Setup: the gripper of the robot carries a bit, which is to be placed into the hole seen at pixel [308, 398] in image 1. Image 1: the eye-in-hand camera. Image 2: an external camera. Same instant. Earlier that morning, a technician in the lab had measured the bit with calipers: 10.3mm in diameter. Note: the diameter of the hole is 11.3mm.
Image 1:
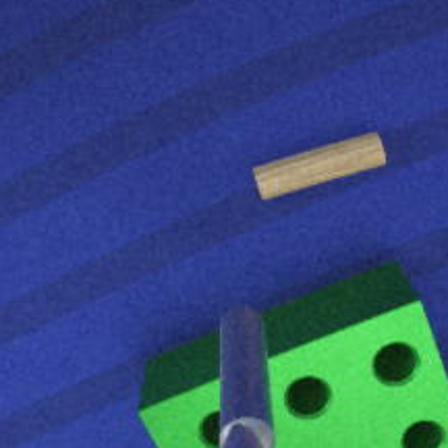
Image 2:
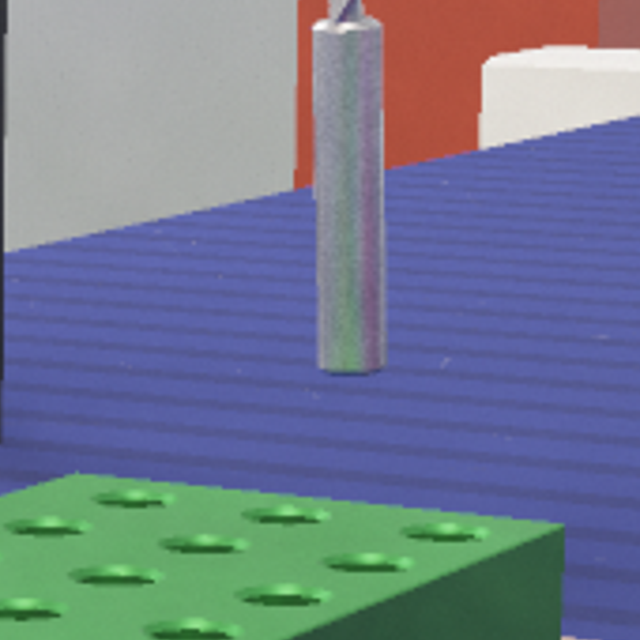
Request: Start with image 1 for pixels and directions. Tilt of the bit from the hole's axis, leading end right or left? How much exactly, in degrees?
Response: 1° right
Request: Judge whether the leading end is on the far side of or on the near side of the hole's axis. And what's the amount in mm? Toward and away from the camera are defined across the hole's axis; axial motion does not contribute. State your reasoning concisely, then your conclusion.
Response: Image 1: leading end at [242, 324], hole at [308, 398]
Image 2: leading end at [353, 371], hole at [285, 515]
Let g be the gap along the axis, d the offset away from image 1's camera, and s the offset to the right in image 1
s ≈ -13.7 mm
In image 1 it looks -20.2 mm out along the axis: 0.45 g + 0.89 d + 0.06 s = -20.2
In image 2 it looks 21.8 mm out along the axis: 0.98 g - 0.14 d - 0.12 s = 21.8
Solving: g = 16.3 mm, d = -30.0 mm
Final answer: 30.0 mm to the near side
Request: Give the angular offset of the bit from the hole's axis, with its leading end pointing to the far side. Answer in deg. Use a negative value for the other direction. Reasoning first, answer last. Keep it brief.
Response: Leading end at [242, 324]
50 mm back along its center line: [247, 437]
If it were straight, that would be at [247, 424]
The difference has a component of 13.8 px to the far side
At about 4.81 px/mm, that's 13.8 / 4.81 = 2.9 mm
Its back end leans asin(2.9 / 50) = 3° that way, so its leading end points to the near side
Final answer: -3
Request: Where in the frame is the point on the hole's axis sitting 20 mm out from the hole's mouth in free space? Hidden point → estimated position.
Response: [315, 434]
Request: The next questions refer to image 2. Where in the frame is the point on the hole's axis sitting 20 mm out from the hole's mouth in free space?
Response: [288, 378]
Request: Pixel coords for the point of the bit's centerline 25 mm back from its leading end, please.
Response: [350, 206]
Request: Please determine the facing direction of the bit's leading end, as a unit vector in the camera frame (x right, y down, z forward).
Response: [0.05, 0.95, 0.30]
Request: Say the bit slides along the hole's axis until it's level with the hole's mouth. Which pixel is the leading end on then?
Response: [350, 477]
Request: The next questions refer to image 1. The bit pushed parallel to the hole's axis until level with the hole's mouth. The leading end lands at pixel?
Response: [240, 300]
